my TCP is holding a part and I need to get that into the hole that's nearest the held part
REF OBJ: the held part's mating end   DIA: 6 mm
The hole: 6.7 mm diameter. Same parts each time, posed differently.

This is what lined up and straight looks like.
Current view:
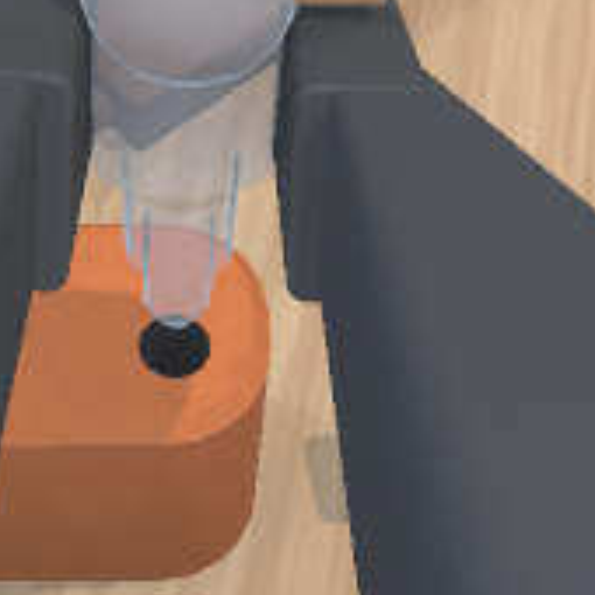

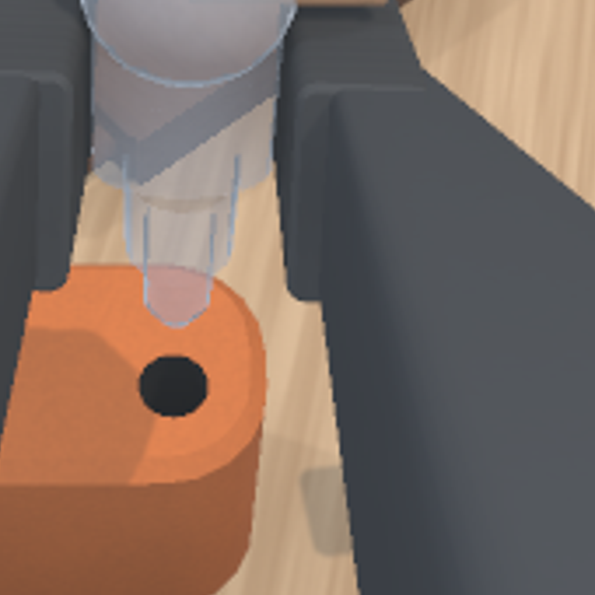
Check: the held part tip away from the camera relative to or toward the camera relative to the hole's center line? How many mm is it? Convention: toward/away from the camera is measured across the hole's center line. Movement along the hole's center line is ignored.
0 mm

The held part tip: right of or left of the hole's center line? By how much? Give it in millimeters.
0 mm

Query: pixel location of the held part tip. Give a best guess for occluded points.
[176, 312]

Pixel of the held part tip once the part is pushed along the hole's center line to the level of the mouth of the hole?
[173, 383]

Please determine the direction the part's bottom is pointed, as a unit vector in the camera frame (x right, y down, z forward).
[-0.03, 0.74, 0.67]

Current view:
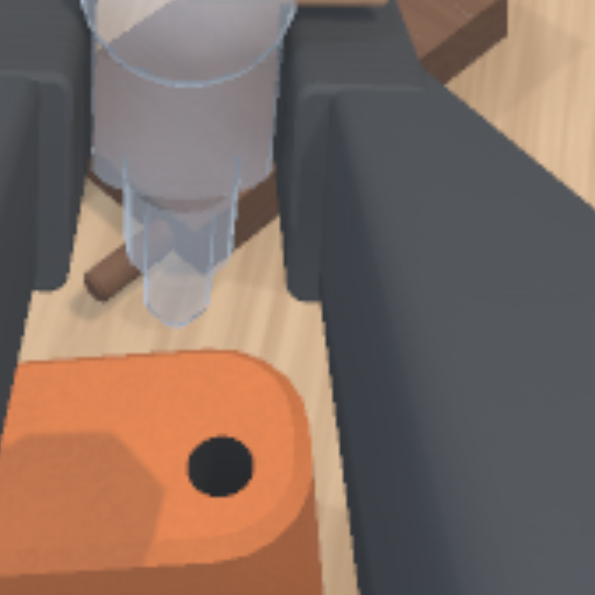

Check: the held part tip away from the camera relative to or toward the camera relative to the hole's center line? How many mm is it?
Away, 1 mm

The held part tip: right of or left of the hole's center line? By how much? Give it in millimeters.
Left, 2 mm

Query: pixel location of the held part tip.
[176, 312]

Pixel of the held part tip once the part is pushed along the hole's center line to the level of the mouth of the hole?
[199, 457]

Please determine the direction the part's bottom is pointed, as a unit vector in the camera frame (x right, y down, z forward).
[-0.03, 0.74, 0.67]

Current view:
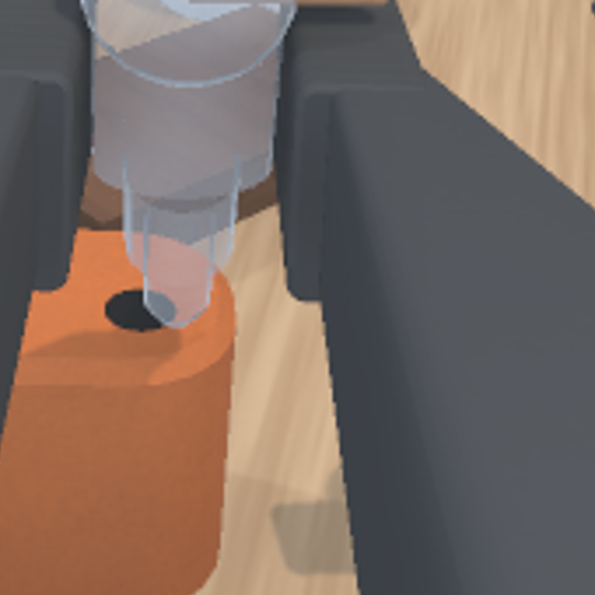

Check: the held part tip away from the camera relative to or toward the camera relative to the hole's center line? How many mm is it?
Toward, 3 mm

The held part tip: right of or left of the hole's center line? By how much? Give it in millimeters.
Right, 3 mm

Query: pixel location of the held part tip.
[176, 312]

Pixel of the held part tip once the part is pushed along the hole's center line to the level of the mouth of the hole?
[174, 332]

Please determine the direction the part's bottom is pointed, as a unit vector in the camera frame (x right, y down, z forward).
[-0.03, 0.74, 0.67]

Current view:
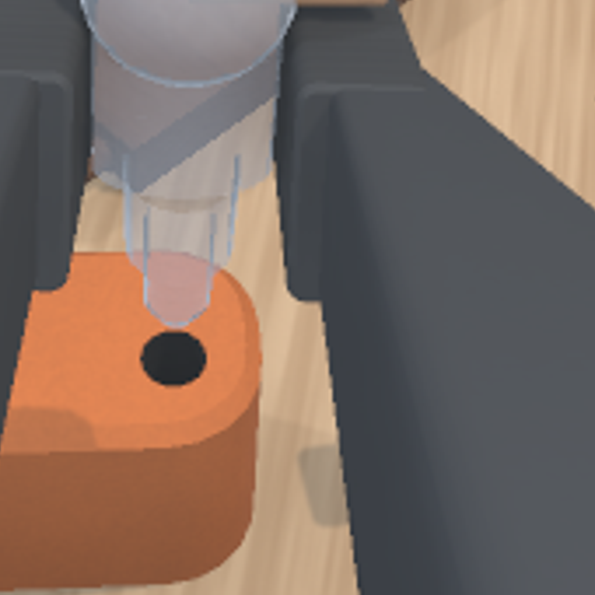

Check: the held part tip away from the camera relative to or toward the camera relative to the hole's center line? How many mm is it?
Toward, 8 mm

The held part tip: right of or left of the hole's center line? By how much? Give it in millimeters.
0 mm

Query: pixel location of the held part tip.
[176, 312]

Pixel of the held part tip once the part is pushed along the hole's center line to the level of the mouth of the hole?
[175, 427]

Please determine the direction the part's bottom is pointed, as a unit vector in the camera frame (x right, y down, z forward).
[-0.03, 0.74, 0.67]
